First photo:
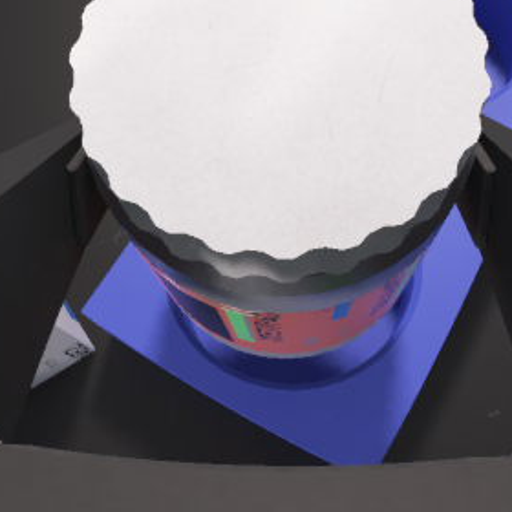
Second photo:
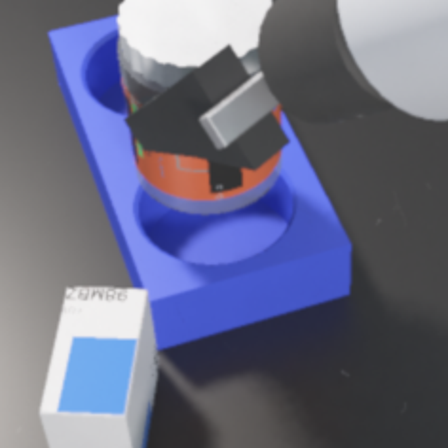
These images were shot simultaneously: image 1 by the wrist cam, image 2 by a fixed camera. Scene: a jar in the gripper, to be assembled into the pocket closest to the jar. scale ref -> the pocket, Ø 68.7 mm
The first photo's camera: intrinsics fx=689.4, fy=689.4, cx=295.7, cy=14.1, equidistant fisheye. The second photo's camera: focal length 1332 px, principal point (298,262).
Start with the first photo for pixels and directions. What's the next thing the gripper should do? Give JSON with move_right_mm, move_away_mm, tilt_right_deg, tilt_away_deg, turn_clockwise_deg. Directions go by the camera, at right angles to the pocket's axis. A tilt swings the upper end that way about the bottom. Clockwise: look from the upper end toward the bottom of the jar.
{"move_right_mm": 1.6, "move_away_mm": -0.1, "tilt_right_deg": 0, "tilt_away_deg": 0, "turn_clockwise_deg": 0}
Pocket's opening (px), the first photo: (293,261)
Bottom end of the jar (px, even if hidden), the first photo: (285,232)
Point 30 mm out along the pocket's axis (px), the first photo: (292,227)
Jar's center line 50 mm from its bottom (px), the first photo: (282,145)
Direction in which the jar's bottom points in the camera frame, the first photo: [0.00, 0.59, 0.81]
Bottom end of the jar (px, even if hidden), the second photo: (209,162)
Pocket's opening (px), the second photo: (215,202)
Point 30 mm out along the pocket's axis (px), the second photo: (211,154)
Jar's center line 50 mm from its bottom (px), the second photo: (201,75)
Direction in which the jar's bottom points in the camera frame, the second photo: [0.01, 0.64, 0.77]
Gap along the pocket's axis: 26.4 mm
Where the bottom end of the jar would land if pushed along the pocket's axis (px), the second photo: (212,204)
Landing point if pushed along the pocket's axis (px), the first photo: (287,261)
